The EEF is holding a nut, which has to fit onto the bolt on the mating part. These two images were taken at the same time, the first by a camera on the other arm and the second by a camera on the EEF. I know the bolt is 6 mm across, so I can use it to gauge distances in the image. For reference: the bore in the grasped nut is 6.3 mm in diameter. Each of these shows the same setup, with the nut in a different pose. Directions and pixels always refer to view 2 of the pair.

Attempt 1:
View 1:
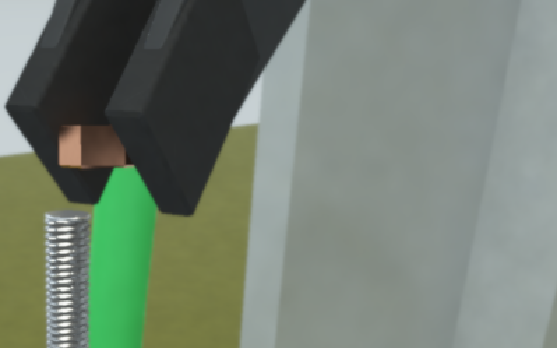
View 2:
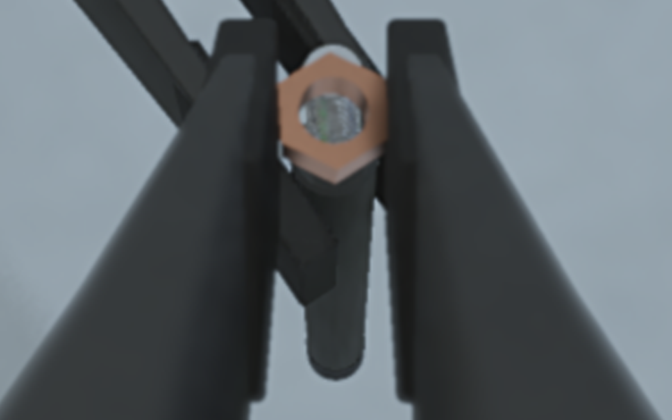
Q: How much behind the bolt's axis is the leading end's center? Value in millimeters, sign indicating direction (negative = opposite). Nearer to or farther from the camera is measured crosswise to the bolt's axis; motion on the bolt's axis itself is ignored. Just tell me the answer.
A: -7.6

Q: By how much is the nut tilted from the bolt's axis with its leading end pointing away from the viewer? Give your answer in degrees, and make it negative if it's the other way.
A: 3.9

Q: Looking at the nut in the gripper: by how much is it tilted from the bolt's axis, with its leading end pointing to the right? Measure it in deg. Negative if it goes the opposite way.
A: -3.4

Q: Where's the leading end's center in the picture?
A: (330, 126)

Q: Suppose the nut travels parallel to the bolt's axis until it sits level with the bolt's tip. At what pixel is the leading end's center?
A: (331, 144)

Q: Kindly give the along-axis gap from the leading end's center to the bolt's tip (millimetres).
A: 5.0

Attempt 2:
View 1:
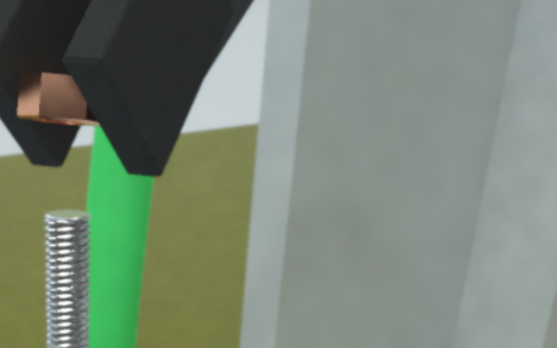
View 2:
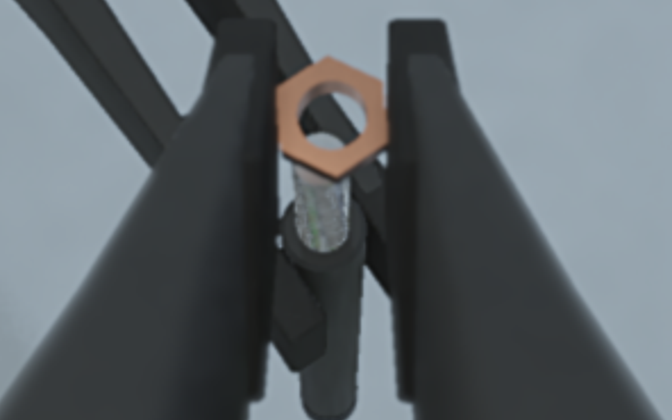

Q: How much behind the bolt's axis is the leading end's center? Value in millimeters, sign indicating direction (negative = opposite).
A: -0.6

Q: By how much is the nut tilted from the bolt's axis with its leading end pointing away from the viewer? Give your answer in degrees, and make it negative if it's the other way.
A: 9.2

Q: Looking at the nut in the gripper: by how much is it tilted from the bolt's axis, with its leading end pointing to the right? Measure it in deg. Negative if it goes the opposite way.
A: 0.4

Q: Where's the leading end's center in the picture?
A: (332, 126)

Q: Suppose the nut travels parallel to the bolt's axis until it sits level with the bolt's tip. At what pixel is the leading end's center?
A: (332, 165)

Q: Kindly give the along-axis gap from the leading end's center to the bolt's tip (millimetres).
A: 11.0
